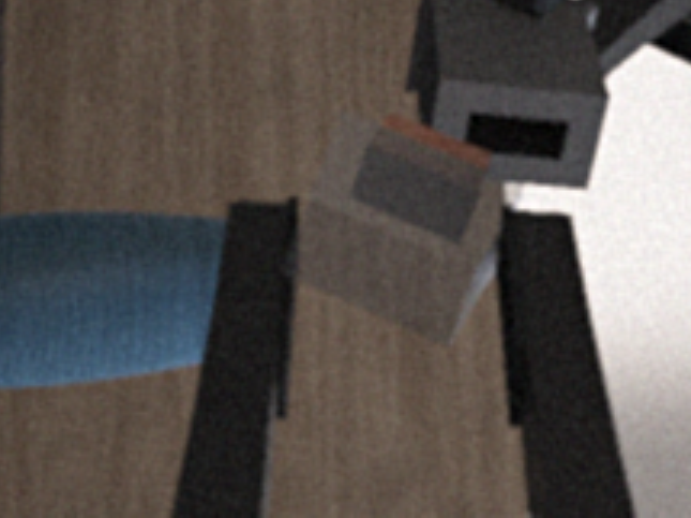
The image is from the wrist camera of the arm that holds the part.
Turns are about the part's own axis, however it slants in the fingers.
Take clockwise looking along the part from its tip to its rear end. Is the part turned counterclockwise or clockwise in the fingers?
counterclockwise

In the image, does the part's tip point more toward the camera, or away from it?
away
